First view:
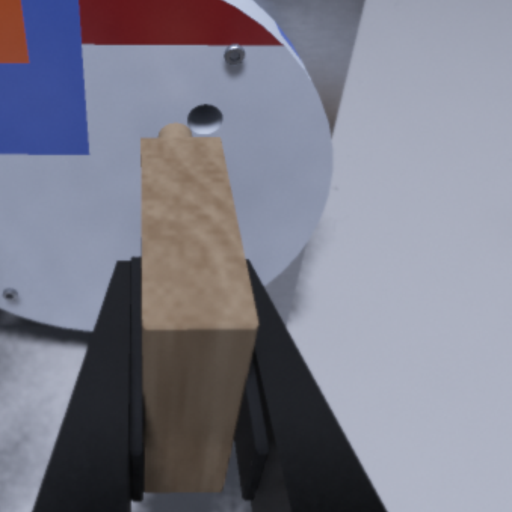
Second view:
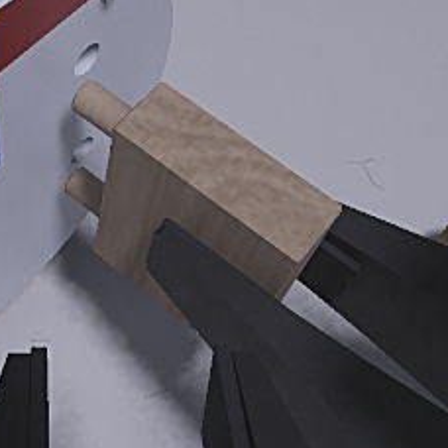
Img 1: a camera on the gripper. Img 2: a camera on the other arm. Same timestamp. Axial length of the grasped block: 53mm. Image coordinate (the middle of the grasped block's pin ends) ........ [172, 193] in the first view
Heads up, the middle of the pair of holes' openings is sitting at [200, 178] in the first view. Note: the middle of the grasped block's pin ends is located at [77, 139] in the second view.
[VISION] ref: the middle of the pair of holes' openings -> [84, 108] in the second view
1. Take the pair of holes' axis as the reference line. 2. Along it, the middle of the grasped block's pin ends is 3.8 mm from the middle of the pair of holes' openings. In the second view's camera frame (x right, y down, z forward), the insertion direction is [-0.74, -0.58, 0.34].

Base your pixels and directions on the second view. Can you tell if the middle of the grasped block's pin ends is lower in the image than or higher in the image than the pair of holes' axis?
Lower
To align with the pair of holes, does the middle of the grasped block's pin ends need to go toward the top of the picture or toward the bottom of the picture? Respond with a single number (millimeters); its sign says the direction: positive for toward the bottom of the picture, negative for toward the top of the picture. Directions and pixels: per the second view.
-6.3
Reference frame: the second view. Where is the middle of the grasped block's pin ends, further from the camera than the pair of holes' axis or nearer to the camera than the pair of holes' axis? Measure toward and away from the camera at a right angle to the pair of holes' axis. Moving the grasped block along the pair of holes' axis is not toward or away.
Nearer
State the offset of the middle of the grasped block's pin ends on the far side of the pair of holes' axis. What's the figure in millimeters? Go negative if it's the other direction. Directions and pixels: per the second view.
-2.1
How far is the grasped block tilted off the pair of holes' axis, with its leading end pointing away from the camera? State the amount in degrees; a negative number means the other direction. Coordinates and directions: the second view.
-2.7
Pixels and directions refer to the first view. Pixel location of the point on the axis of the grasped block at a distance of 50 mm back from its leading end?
[188, 407]
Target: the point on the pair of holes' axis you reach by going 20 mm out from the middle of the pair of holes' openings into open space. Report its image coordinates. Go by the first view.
[207, 240]
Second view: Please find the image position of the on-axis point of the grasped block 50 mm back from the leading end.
[271, 284]
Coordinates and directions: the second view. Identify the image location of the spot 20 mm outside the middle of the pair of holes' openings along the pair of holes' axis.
[156, 161]
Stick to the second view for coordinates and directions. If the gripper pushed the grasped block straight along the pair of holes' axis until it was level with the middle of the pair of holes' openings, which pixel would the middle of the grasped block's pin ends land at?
[64, 129]
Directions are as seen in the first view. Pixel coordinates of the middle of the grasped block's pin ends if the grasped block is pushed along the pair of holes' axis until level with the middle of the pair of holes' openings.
[172, 182]
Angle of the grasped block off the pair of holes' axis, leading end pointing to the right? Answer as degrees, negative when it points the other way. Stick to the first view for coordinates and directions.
-1.2
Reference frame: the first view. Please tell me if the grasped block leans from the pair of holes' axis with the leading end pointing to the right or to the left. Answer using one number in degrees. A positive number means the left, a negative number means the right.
1.2
